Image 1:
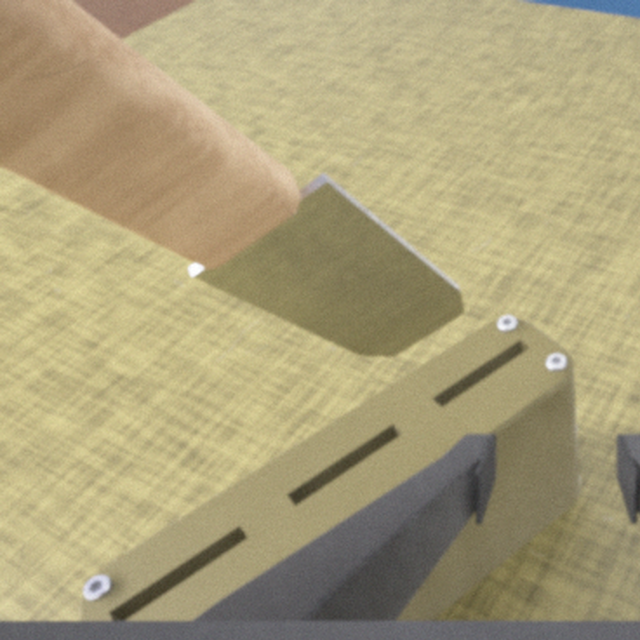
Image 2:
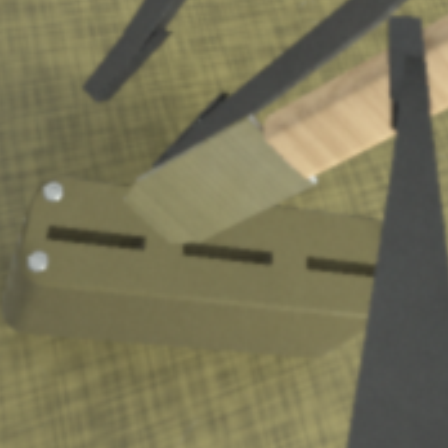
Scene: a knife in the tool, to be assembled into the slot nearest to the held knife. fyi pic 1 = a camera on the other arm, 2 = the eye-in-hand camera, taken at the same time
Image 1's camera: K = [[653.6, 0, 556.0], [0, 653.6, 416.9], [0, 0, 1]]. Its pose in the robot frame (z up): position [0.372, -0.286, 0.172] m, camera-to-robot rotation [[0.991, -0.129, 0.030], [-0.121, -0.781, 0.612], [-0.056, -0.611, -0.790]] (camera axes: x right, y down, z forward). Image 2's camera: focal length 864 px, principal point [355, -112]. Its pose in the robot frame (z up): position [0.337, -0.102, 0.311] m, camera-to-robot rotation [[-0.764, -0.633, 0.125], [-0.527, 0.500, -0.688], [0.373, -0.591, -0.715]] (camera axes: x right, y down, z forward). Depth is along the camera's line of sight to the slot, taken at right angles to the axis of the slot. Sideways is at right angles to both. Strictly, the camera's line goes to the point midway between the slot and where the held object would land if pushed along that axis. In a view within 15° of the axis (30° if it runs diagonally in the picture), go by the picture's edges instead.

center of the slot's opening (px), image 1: [482, 372]
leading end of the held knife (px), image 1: [428, 333]
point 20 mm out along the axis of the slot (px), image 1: [468, 310]
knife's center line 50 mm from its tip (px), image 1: [248, 220]
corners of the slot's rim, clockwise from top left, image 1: [432, 398], [520, 339], [530, 347], [441, 407]
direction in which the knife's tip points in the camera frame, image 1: [0.31, 0.19, 0.93]
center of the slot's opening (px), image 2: [97, 238]
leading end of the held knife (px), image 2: [148, 221]
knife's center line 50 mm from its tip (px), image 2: [287, 147]
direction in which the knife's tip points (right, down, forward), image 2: [-0.77, 0.51, 0.40]
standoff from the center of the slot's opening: 20 mm
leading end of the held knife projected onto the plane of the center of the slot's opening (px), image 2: [134, 244]
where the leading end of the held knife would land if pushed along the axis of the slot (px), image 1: [446, 394]

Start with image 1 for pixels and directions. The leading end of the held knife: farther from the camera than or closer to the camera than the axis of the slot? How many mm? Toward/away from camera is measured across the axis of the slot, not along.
closer, 4 mm

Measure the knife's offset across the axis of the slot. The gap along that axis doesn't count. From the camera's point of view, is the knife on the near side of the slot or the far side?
The near side.

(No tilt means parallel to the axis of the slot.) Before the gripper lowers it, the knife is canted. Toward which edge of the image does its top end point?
Left

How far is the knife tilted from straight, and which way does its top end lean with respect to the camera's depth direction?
21 degrees, top end toward the camera

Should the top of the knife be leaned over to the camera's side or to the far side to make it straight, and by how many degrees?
To the far side, 21 degrees.

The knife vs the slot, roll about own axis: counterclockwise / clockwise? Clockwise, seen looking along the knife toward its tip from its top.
clockwise

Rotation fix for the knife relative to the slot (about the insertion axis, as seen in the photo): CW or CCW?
CCW
